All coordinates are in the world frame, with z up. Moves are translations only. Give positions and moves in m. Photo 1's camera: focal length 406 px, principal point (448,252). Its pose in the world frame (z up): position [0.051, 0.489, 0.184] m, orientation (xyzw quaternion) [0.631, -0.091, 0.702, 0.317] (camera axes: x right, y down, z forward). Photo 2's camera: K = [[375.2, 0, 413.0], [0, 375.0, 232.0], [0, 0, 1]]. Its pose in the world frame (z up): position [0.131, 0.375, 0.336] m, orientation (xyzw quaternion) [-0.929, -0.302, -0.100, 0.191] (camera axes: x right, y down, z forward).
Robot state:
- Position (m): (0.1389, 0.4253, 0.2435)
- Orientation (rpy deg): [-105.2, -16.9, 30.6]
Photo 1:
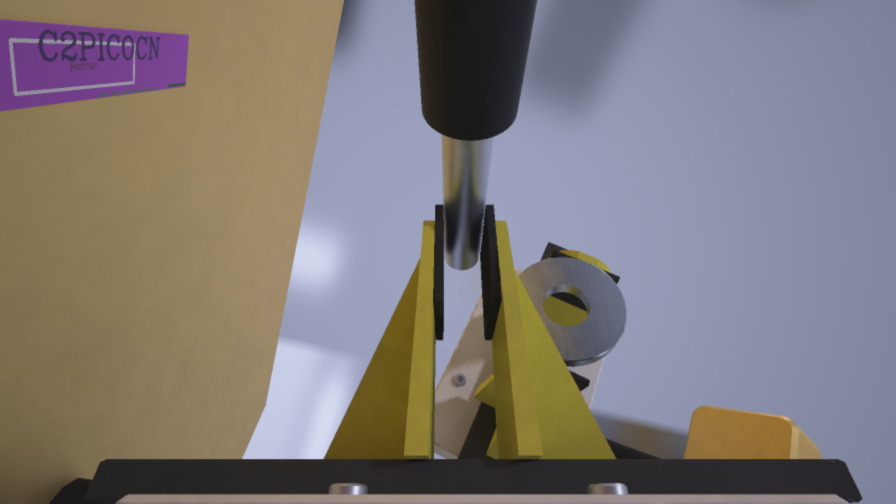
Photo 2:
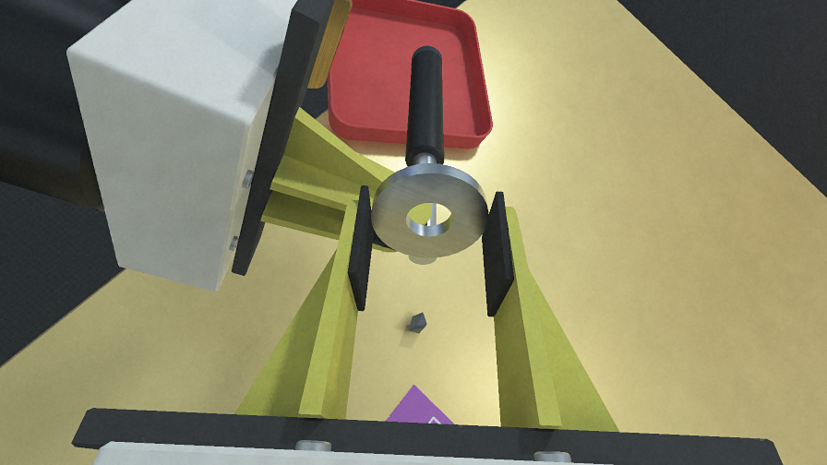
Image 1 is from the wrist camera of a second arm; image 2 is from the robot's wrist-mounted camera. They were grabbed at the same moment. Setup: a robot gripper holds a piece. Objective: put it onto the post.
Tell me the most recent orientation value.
[-105.2, -16.9, 30.6]
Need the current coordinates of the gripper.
(0.1389, 0.4253, 0.2435)
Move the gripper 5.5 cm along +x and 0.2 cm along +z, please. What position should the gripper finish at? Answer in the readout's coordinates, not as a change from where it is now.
(0.1939, 0.4253, 0.2455)
